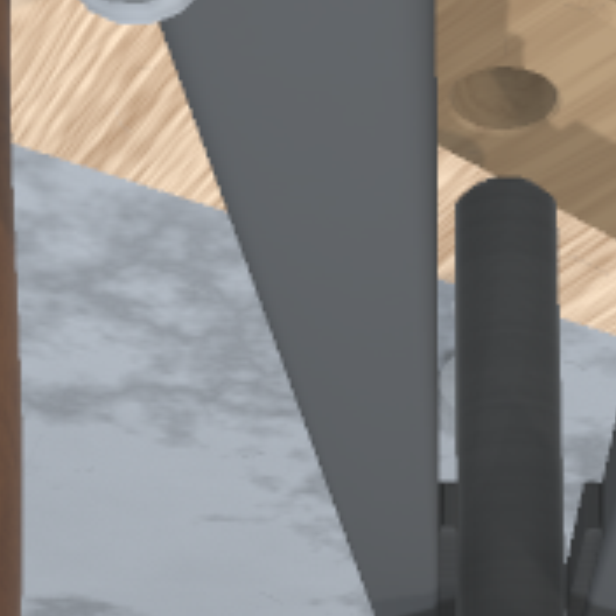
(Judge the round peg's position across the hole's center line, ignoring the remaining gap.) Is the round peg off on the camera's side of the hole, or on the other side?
the other side
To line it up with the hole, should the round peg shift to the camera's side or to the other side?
the camera's side
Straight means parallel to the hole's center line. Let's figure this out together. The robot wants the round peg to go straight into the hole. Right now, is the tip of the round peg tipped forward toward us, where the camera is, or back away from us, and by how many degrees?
Forward toward us, 2 degrees.
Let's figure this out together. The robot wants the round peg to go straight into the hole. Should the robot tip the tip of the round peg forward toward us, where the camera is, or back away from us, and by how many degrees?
Back away from us, 2 degrees.
